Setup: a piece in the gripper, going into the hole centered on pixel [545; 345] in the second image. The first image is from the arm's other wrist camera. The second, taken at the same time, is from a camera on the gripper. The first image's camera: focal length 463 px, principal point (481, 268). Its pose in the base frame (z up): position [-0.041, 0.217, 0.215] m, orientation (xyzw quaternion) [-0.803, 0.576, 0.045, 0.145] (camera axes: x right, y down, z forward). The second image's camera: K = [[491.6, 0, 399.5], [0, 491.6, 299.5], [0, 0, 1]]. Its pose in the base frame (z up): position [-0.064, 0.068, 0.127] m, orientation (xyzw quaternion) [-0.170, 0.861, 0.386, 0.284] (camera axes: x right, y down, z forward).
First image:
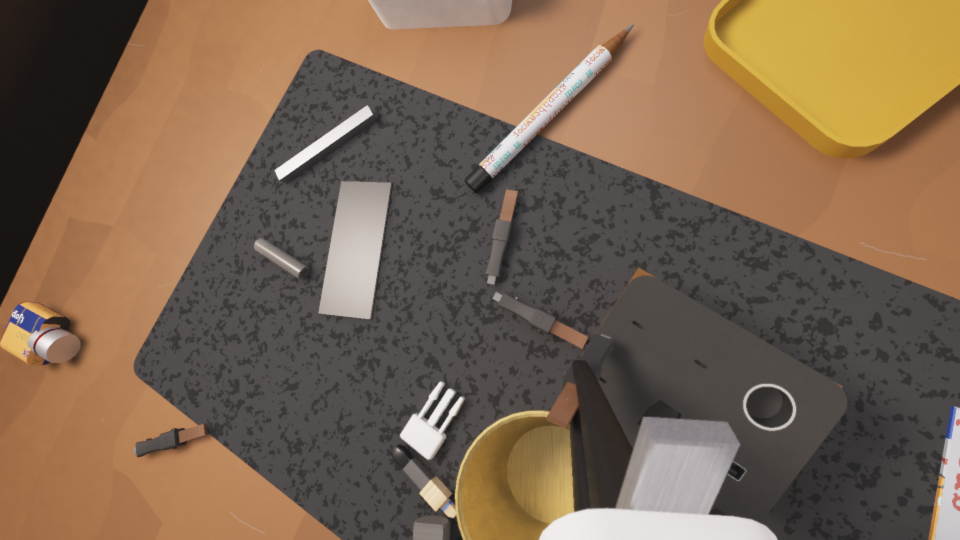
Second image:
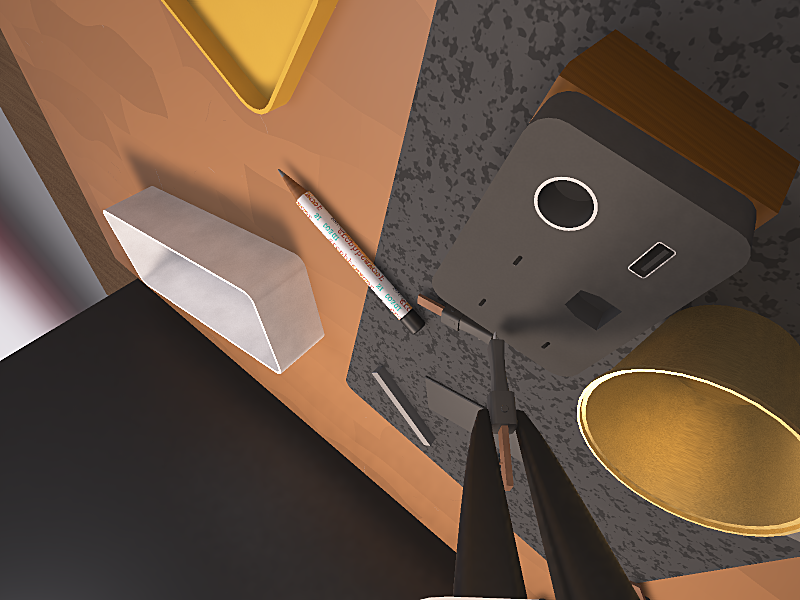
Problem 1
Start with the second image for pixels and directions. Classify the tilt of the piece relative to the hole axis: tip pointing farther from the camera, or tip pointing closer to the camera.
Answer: closer
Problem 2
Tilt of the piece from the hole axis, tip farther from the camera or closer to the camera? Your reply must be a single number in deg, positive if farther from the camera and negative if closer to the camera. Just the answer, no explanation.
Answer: -4.2
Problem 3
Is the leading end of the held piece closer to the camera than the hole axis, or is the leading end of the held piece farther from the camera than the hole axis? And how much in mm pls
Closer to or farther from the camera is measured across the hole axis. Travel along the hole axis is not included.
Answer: farther, 4.1 mm
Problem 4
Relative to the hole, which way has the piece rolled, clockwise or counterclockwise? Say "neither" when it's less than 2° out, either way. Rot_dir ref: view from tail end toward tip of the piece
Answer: counterclockwise
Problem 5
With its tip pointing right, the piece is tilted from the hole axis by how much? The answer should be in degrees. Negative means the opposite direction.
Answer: -28.4
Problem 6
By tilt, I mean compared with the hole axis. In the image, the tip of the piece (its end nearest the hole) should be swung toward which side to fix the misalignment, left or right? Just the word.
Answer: right
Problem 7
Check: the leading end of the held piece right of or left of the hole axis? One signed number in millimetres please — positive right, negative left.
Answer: -18.4
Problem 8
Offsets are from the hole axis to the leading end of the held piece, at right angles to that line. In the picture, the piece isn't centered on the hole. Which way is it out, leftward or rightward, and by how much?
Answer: Leftward, 18.4 mm
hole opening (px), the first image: (601, 379)
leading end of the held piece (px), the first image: (606, 336)
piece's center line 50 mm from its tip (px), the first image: (563, 410)
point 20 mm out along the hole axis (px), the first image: (597, 388)
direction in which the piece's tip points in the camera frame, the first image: [0.50, -0.39, 0.78]
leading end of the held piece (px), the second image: (494, 334)
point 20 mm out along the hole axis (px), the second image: (526, 386)
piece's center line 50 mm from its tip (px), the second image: (506, 467)
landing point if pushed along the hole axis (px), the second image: (497, 329)
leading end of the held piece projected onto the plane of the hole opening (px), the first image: (606, 335)
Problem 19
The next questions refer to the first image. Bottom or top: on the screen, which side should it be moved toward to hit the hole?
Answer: bottom
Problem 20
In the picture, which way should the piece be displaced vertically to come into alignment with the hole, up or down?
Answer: Down
